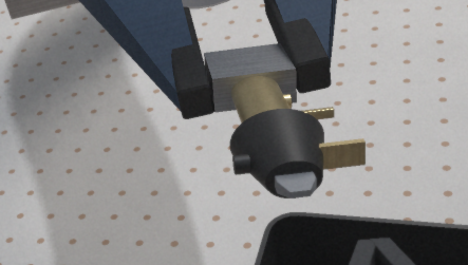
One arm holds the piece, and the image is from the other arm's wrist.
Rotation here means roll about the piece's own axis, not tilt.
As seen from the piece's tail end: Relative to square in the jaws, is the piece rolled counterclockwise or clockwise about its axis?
Counterclockwise
